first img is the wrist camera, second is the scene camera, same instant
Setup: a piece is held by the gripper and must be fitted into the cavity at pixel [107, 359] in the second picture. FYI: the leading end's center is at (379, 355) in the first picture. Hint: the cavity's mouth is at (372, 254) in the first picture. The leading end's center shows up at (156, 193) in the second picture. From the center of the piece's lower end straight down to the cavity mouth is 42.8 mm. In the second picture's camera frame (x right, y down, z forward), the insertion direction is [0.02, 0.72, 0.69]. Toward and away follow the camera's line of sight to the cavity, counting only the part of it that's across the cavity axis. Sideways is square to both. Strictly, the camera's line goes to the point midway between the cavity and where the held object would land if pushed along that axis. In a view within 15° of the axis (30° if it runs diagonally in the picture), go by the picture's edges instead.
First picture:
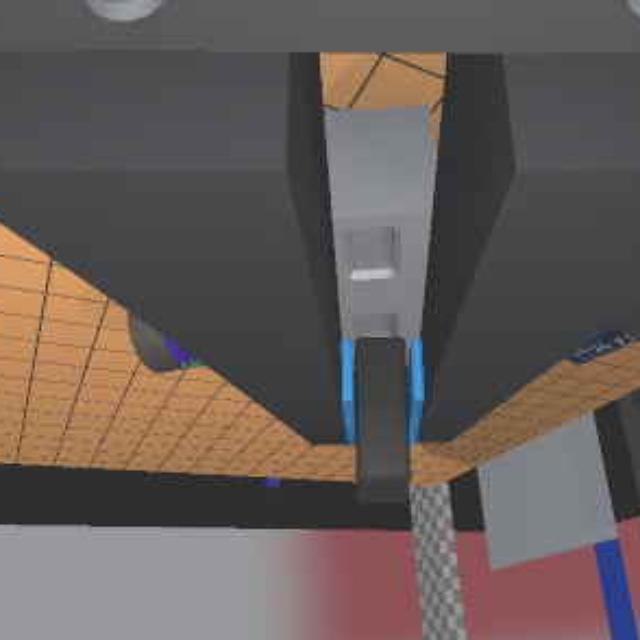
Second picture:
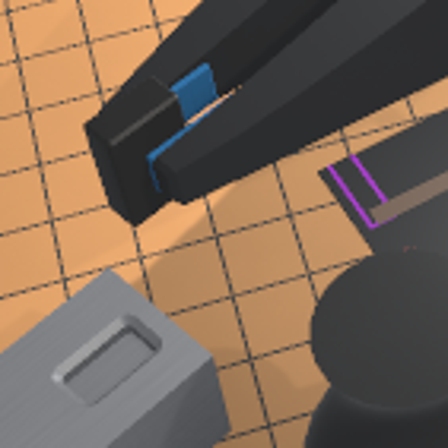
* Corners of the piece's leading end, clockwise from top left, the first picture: (358, 337), (401, 336), (398, 372), (360, 373)
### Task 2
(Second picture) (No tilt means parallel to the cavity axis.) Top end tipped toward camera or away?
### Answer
away
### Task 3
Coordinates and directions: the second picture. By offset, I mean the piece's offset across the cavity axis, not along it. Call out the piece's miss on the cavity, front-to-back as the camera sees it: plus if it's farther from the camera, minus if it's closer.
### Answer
+12.0 mm
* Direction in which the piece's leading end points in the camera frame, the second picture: [0.06, 0.74, 0.67]
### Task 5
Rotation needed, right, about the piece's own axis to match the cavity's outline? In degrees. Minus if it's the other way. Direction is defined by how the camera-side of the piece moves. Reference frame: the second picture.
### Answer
2
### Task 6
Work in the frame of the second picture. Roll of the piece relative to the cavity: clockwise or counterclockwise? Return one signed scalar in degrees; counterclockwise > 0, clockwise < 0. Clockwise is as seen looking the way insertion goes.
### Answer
-2
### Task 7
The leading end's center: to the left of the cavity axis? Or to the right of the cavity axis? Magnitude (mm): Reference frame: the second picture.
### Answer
Right, 22.0 mm
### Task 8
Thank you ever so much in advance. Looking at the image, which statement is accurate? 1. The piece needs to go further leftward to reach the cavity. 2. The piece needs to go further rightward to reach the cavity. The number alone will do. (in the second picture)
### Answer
1
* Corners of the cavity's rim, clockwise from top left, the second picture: (58, 375), (126, 318), (157, 345), (88, 402)
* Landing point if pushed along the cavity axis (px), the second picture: (182, 295)
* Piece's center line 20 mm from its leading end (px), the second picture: (139, 140)
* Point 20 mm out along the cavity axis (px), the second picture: (93, 314)
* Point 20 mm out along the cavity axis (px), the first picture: (377, 317)
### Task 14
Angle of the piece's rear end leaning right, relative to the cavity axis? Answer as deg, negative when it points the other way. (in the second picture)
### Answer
-2
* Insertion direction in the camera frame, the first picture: [-0.09, -0.93, 0.37]
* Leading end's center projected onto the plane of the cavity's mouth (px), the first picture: (366, 198)
